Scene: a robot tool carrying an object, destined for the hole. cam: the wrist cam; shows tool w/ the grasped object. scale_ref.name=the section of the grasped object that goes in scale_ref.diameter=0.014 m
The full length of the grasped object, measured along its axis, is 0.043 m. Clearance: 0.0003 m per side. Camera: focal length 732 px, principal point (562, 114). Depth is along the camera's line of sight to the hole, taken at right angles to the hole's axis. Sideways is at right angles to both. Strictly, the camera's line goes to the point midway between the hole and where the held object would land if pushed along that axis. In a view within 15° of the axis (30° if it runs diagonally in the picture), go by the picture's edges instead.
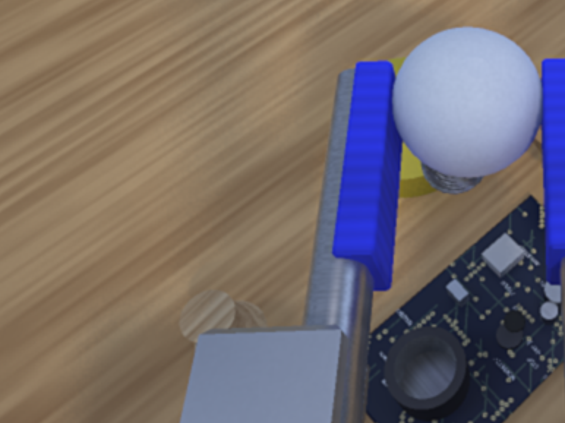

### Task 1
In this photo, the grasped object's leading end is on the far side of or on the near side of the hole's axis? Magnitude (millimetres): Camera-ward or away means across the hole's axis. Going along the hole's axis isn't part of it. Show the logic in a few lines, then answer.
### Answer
Bottom at (453, 163), hole at (425, 366)
Gap along the axis ≈ 44.9 mm
Pushed straight in, it lands at (468, 246)
Its miss has a component of 99.6 px to the far side
Scale that way ≈ 3.88 px/mm
Offset = 99.6 / 3.88 = 25.7 mm
Answer: Far side, 25.7 mm
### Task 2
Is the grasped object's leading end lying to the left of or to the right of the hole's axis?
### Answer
Right
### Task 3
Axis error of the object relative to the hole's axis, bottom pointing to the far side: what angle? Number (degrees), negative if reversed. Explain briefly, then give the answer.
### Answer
Bottom at (453, 163)
30 mm back along its center line: (469, 102)
If it were straight, that would be at (438, 80)
The difference has a component of 26.5 px to the near side
At about 4.81 px/mm, that's 26.5 / 4.81 = 5.5 mm
Its upper end leans asin(5.5 / 30) = 11° that way, so its bottom points to the far side
Answer: 11
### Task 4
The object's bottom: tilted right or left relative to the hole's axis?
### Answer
Left
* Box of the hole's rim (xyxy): [394, 335, 456, 398]
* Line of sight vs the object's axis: 21°
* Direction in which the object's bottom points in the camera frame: [-0.22, 0.41, 0.88]
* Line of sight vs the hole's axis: 15°
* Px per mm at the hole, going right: 4.4
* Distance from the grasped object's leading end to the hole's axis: 31.5 mm
